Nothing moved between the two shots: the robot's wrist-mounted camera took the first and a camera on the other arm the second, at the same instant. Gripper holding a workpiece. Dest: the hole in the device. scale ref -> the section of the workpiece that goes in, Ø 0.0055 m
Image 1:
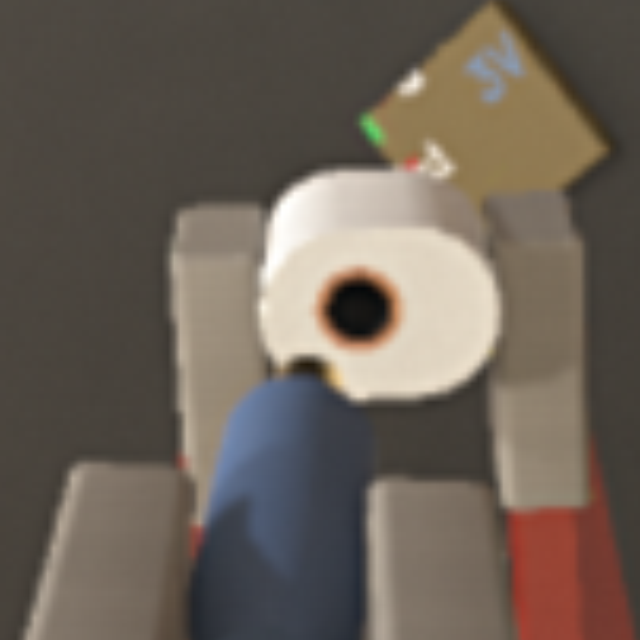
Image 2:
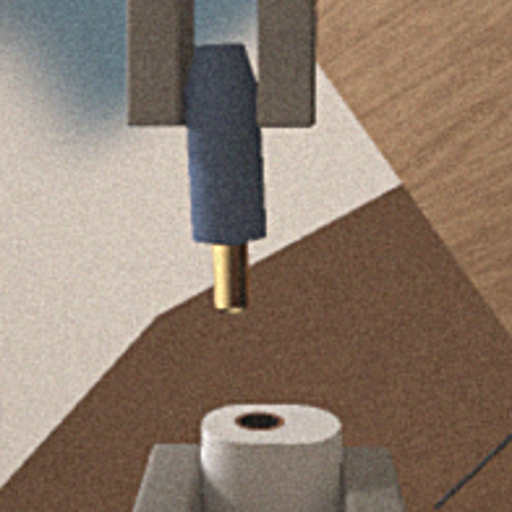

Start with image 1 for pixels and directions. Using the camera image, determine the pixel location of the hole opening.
[358, 309]
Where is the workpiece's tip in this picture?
[309, 382]
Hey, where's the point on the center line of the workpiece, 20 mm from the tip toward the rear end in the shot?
[290, 512]
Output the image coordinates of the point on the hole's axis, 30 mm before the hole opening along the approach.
[365, 471]
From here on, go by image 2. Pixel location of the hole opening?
[259, 421]
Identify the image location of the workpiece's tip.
[233, 309]
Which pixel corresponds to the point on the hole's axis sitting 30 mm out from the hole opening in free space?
[261, 222]
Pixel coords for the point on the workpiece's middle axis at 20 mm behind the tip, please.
[226, 177]
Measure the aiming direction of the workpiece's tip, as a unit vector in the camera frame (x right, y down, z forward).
[0.05, 1.00, 0.05]
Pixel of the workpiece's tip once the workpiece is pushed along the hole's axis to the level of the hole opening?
[232, 418]
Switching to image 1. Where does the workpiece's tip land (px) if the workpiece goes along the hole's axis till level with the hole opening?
[311, 301]
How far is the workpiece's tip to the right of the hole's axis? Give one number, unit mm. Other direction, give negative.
-4.1
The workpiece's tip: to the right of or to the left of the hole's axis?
left
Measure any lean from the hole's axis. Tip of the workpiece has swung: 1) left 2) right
2
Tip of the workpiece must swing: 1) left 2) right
1
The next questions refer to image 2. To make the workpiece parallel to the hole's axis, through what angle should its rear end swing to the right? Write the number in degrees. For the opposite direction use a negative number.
3.4
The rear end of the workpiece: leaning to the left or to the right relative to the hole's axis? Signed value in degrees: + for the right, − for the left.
-3.4
